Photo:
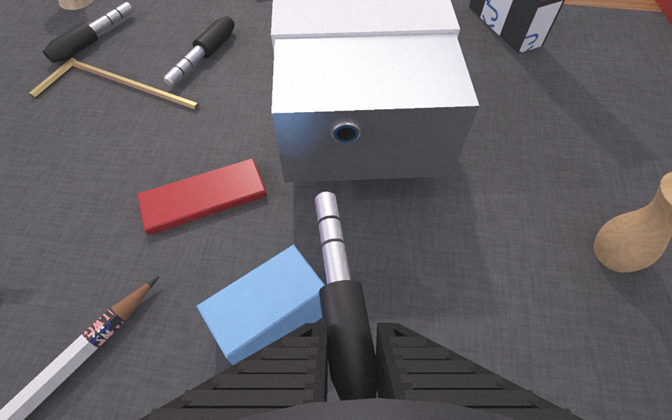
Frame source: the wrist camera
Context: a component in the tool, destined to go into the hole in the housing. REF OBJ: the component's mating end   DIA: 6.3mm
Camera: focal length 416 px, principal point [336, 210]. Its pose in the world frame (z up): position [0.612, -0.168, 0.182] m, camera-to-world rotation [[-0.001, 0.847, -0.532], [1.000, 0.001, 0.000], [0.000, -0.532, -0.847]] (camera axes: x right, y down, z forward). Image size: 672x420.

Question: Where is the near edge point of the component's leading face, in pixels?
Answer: [324, 191]

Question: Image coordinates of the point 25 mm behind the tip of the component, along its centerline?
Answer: [337, 271]

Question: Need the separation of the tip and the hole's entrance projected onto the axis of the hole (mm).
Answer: 30.6

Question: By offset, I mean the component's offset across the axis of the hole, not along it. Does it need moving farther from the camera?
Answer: Yes.

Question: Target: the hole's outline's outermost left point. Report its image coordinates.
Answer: [336, 134]

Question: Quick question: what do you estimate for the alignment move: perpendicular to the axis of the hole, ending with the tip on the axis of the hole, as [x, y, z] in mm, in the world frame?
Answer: [-0.4, 8.4, -6.7]

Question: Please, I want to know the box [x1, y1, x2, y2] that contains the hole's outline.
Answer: [336, 127, 355, 140]

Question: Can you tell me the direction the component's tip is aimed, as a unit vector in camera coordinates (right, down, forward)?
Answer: [-0.15, -0.83, 0.53]

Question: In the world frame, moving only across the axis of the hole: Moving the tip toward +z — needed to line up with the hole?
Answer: no

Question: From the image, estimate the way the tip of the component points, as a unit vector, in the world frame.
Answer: [-0.99, -0.15, -0.01]

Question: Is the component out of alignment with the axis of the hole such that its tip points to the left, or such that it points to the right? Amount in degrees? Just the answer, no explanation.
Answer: 6° left

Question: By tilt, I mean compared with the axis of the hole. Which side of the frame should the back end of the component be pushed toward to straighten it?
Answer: Left

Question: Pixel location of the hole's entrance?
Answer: [346, 134]
